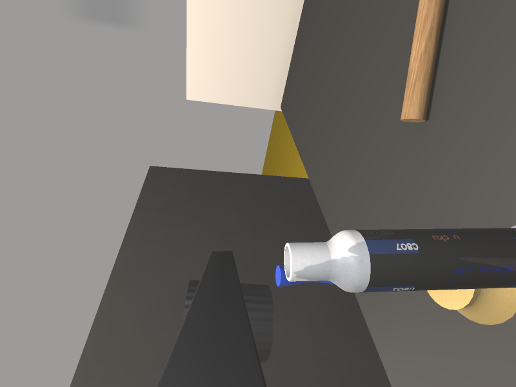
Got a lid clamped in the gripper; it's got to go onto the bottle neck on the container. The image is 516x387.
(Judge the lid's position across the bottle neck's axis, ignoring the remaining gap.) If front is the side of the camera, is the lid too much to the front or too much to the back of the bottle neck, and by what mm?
Too much to the front, 17.3 mm.
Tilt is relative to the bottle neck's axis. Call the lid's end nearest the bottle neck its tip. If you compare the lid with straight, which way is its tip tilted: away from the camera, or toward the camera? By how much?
Away from the camera, 5.1 degrees
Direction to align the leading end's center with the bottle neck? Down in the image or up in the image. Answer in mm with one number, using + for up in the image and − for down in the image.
17.7
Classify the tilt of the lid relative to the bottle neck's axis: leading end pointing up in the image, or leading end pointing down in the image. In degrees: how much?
down, 5.0°
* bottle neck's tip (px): (287, 261)
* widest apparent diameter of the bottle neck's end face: 39 px
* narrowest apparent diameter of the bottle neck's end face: 7 px
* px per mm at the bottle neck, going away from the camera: 0.6
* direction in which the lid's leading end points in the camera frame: [0.98, 0.11, 0.14]
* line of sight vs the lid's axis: 78.1°
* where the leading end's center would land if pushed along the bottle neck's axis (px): (302, 319)
